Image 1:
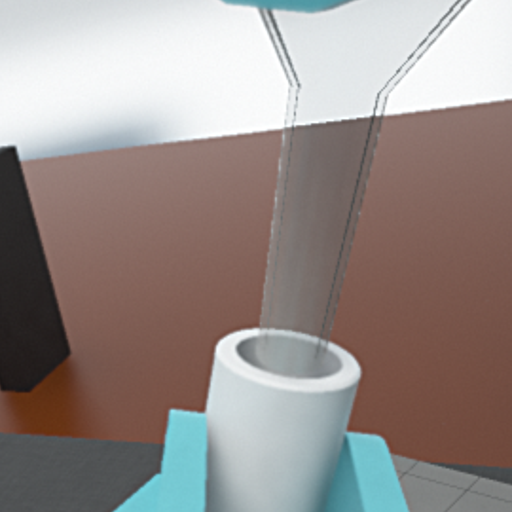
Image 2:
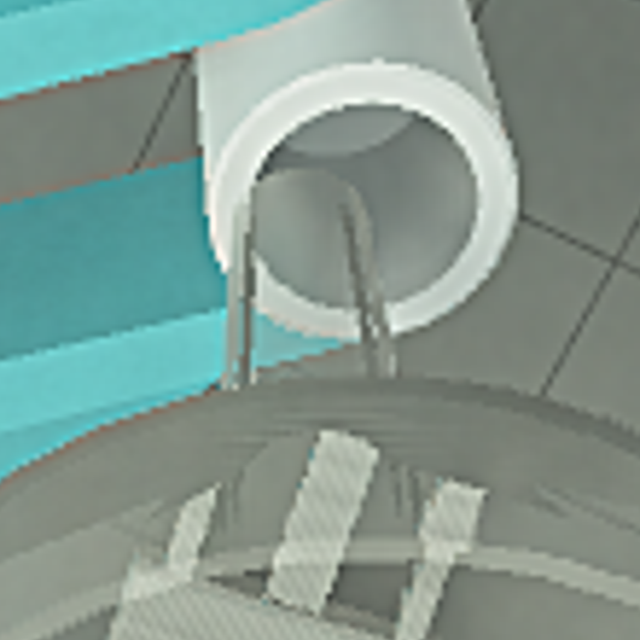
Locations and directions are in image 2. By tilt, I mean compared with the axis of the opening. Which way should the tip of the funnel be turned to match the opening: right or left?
Left
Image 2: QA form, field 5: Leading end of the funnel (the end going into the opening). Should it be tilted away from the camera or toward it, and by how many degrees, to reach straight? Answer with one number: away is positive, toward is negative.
-2°
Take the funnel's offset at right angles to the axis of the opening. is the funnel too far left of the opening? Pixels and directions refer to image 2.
yes
